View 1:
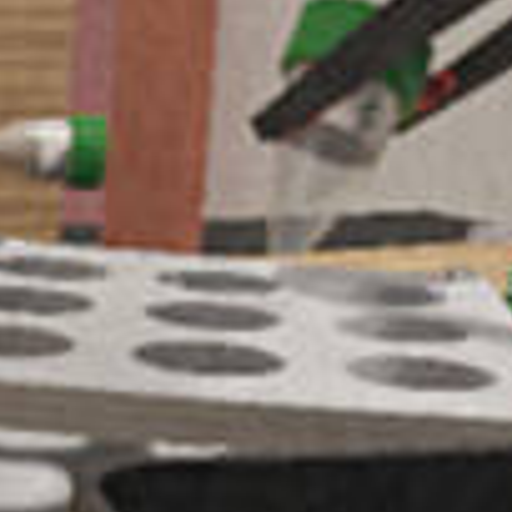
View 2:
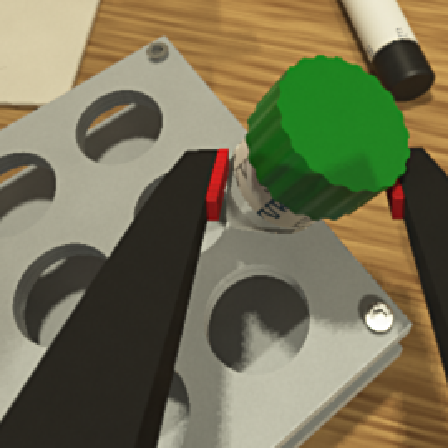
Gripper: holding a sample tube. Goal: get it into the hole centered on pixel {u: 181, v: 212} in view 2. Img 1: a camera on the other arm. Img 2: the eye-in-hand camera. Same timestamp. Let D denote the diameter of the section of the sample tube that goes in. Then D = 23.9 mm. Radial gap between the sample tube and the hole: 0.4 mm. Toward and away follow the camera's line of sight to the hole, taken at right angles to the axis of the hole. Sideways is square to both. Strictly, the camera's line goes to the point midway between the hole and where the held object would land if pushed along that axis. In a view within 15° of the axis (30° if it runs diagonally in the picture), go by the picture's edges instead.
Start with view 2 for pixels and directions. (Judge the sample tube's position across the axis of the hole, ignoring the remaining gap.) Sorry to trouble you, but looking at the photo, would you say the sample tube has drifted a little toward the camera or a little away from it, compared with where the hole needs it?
toward

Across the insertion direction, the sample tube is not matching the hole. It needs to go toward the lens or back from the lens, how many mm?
Back from the lens, 8.9 mm.

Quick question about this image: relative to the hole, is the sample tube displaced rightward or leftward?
It's displaced rightward.

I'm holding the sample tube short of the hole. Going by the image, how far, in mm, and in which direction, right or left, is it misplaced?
12.8 mm, right

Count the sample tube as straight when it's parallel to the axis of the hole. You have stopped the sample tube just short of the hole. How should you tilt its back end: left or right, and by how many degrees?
Left, 28°

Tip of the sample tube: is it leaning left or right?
Left.
